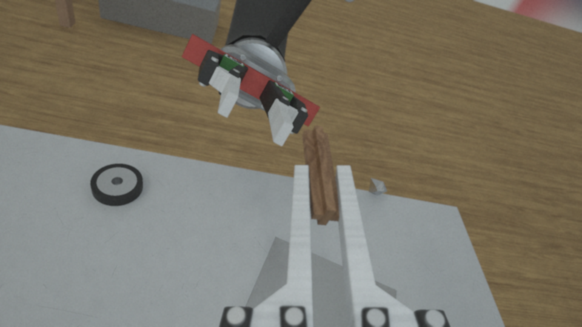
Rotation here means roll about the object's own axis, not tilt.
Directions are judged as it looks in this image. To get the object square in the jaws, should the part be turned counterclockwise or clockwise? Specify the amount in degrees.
Counterclockwise, 16°
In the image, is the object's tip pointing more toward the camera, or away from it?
Away
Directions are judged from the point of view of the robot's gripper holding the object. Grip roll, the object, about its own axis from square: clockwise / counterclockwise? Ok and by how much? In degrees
Clockwise, 16°
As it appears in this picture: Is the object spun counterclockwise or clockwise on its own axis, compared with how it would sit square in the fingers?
Clockwise
